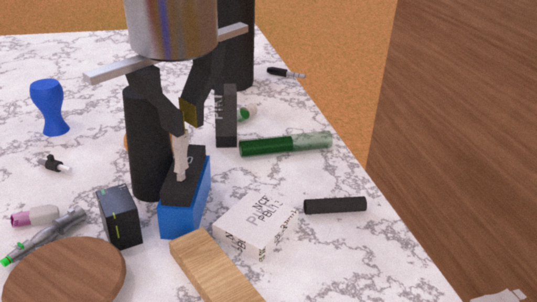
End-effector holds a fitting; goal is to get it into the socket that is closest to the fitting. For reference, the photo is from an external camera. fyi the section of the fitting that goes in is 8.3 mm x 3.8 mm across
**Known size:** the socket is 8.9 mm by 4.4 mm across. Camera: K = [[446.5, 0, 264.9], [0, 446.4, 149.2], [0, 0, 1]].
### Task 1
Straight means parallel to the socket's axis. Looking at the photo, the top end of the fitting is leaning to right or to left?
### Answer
right

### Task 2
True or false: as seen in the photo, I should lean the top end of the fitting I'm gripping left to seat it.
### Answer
True

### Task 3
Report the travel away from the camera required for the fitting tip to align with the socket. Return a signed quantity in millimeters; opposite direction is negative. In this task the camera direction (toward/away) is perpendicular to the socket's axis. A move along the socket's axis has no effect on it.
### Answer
1.4

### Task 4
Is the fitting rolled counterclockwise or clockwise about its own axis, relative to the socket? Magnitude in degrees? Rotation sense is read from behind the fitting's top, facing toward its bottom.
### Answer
Hard to tell from this view: probably between 27° clockwise and 13° counterclockwise. I'd look again from closer, or from another side.

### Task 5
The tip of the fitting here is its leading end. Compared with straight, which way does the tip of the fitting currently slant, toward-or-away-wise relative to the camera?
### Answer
Toward the camera

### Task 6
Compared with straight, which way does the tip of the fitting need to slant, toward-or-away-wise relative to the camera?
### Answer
Away from the camera
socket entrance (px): (182, 179)
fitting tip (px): (181, 179)
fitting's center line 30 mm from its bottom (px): (180, 147)
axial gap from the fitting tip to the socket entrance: 0.7 mm
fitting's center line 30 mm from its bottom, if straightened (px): (179, 149)
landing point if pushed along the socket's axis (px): (181, 180)
